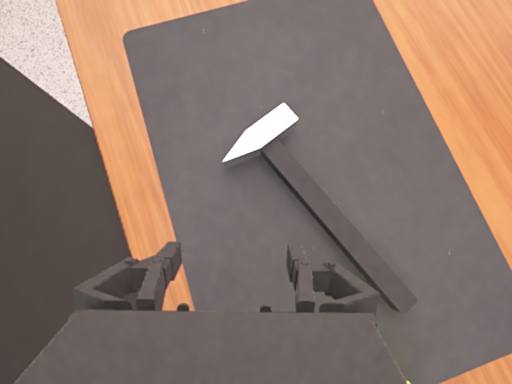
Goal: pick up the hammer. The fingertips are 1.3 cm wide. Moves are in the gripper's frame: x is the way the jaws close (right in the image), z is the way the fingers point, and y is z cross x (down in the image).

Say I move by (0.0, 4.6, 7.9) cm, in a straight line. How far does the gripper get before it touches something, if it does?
All the way

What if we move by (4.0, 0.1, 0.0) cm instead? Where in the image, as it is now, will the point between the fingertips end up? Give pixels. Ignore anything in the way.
(297, 256)

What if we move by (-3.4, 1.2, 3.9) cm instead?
(195, 240)
